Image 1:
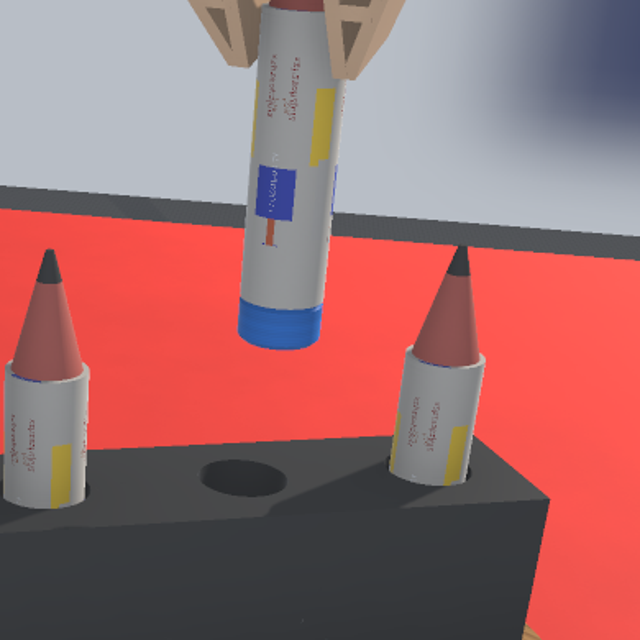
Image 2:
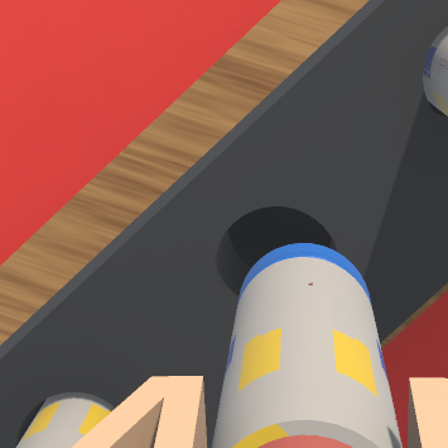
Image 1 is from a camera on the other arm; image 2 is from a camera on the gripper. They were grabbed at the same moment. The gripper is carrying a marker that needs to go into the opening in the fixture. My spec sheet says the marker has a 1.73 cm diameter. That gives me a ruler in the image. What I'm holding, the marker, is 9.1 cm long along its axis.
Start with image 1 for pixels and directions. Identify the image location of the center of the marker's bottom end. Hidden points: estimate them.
x=277, y=337

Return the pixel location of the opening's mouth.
x=242, y=477

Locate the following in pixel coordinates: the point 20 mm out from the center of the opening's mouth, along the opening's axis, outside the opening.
x=250, y=393

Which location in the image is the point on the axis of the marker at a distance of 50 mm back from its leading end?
x=300, y=93

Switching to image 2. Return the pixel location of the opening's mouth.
x=277, y=268

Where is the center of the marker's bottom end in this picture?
x=304, y=306

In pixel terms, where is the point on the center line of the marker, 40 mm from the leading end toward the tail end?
x=305, y=412

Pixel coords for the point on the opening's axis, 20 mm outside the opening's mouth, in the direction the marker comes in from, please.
x=274, y=298

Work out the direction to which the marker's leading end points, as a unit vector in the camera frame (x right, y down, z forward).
[0.09, -0.08, 0.99]

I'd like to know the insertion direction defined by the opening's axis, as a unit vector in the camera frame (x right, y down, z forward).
[0.09, -0.05, 0.99]

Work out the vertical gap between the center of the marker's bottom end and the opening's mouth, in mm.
32.7 mm

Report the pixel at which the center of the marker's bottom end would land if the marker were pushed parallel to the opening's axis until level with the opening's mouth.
x=303, y=256

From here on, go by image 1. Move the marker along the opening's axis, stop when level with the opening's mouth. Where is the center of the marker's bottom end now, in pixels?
x=263, y=479

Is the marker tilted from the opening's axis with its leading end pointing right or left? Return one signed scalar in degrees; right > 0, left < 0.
1

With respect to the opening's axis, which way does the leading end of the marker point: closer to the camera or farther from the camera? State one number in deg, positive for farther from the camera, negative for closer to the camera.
1

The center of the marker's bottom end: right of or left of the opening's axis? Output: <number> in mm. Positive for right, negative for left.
4.6

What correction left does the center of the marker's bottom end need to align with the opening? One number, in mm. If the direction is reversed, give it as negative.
4.6

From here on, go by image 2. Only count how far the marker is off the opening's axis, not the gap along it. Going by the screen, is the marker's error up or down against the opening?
The error is up on the screen.

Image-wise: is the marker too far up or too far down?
Too far up
